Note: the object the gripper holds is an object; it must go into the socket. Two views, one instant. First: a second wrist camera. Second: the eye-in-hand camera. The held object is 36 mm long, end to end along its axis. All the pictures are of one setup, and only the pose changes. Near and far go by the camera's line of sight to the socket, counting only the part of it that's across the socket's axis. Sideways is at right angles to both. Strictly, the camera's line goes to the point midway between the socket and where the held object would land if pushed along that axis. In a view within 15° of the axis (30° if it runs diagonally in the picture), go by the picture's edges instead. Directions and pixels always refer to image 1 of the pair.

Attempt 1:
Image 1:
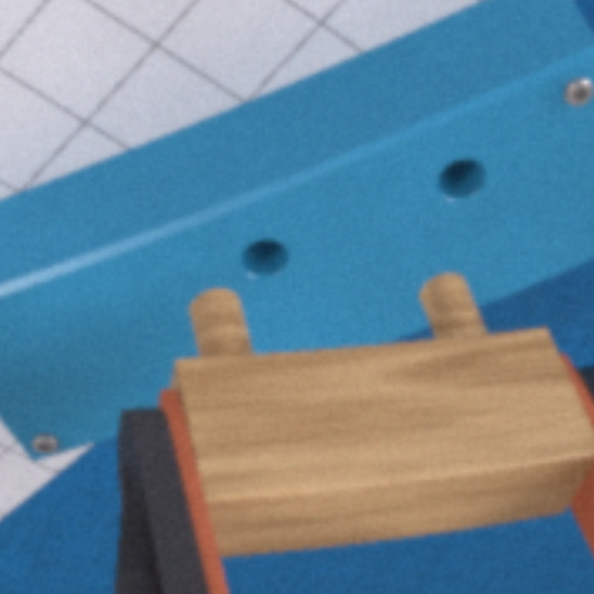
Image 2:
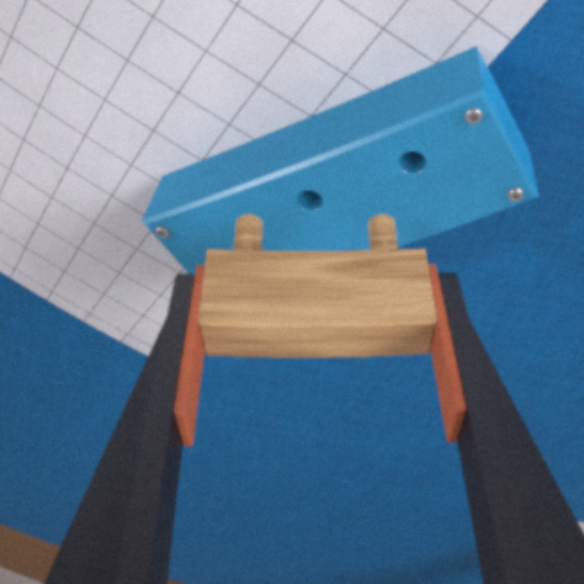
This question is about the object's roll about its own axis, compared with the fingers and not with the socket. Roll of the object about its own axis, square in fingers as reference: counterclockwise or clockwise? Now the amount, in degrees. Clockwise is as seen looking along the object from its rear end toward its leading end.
0°

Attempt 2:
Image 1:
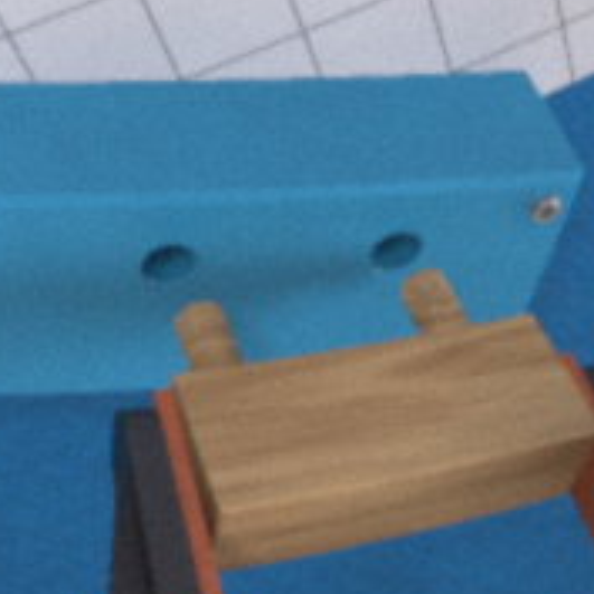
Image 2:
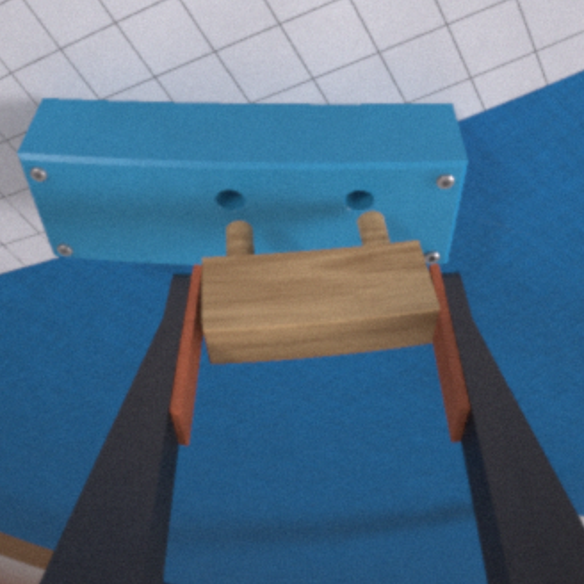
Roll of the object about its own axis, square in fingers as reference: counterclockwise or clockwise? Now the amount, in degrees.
0°

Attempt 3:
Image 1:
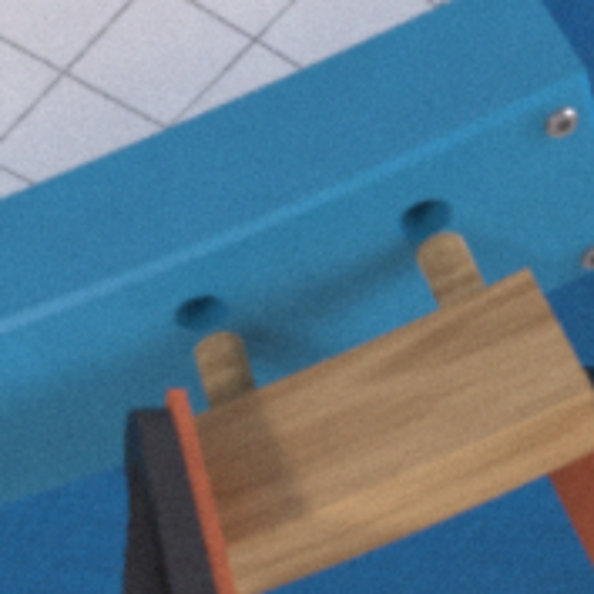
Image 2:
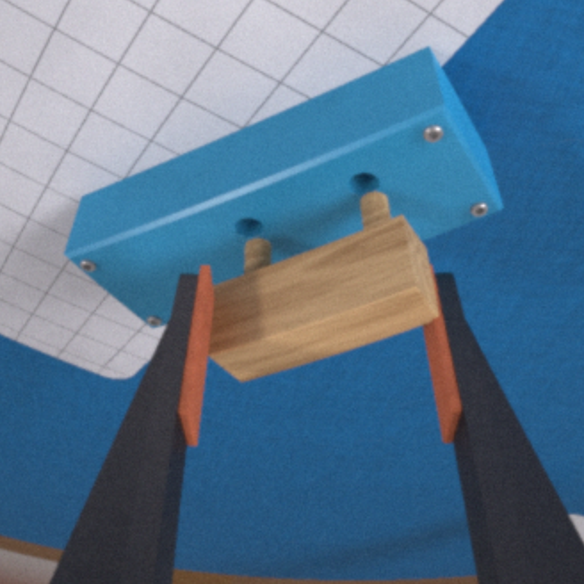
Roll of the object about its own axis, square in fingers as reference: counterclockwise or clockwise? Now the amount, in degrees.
Counterclockwise, 29°

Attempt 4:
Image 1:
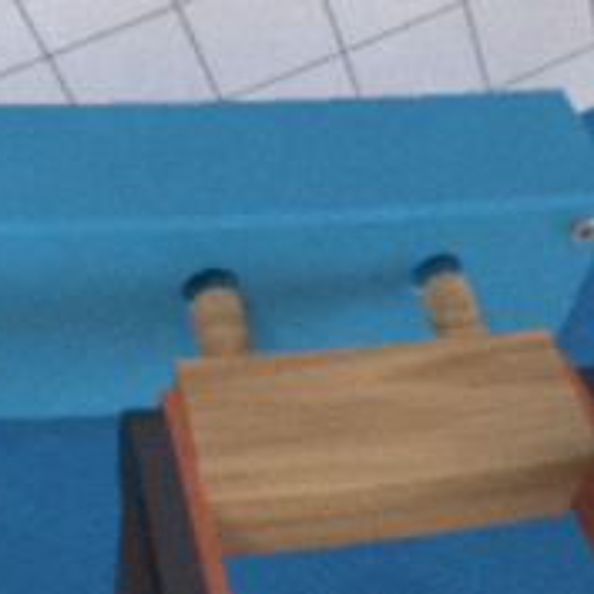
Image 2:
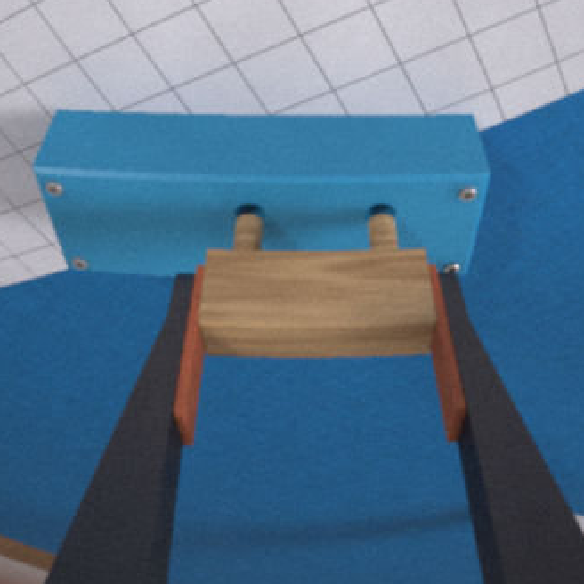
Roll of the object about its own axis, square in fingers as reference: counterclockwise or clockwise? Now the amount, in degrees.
0°

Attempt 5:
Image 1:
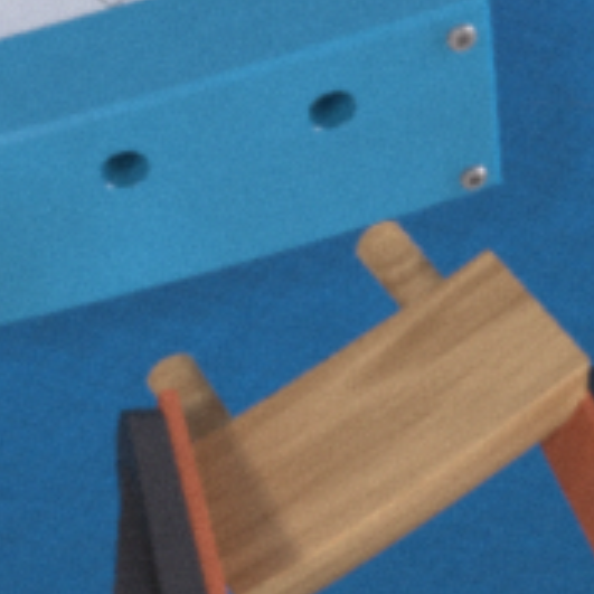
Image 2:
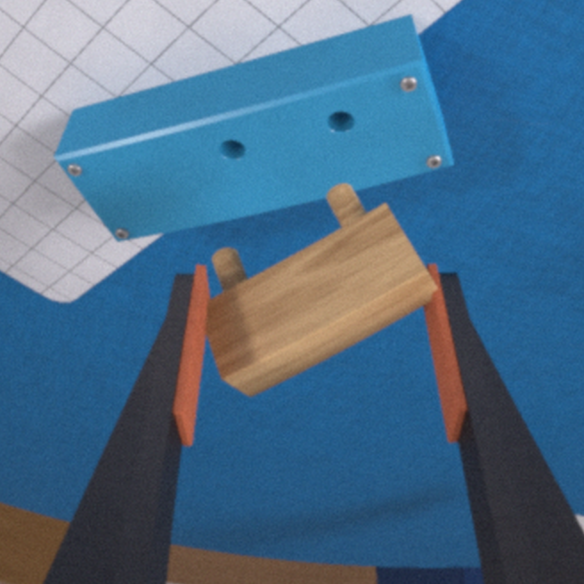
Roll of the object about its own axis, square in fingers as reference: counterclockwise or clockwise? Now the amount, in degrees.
Counterclockwise, 23°
